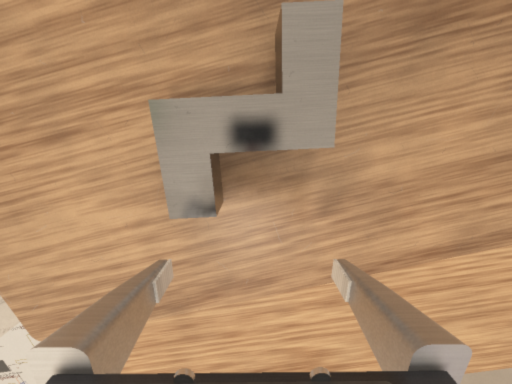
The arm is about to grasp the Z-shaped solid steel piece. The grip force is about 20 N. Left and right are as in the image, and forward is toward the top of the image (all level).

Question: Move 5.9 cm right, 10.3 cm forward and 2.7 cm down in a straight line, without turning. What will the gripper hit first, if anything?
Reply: The Z-shaped solid steel piece
